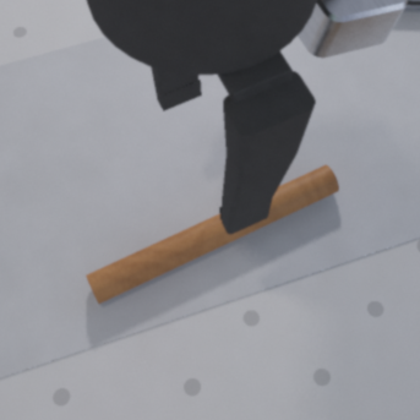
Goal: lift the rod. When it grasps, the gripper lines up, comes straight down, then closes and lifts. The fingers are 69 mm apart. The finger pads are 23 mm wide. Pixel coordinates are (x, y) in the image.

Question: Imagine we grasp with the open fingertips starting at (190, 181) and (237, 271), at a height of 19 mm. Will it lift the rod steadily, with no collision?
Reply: No.
